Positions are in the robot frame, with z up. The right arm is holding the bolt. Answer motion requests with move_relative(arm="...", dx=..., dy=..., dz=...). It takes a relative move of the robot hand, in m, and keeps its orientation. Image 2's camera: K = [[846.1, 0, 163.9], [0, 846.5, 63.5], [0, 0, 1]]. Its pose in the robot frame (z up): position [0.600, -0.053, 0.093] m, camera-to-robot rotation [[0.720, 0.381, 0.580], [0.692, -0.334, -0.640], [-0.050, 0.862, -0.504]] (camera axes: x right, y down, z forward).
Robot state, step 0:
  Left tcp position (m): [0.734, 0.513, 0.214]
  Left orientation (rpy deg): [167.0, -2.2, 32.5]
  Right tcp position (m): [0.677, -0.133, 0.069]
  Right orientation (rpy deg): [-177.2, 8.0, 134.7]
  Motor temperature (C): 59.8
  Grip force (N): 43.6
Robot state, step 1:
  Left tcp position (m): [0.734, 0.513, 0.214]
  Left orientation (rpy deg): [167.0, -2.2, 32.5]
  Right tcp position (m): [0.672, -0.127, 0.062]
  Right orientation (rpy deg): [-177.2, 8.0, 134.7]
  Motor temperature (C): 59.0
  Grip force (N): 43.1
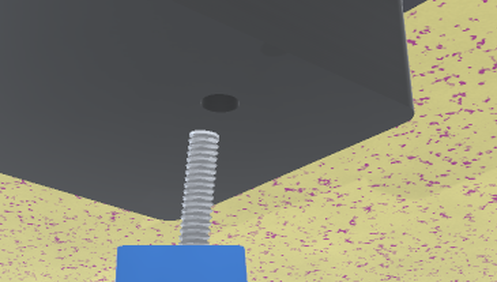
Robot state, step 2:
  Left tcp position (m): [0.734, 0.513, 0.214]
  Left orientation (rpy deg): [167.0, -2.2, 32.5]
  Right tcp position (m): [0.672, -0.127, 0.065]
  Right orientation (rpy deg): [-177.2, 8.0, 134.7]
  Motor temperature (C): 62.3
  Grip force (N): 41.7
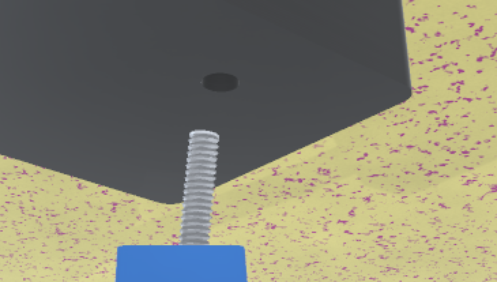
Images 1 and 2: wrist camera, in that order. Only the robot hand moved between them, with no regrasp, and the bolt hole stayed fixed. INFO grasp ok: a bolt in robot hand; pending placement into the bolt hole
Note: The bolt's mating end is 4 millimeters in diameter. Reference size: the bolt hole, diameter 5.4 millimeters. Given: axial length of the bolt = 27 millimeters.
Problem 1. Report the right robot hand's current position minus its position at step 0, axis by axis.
[-0.005, 0.006, -0.004]
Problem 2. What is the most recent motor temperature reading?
62.3 C
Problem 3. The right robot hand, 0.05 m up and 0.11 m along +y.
move_relative(arm="right", dx=0.000, dy=0.110, dz=0.050)
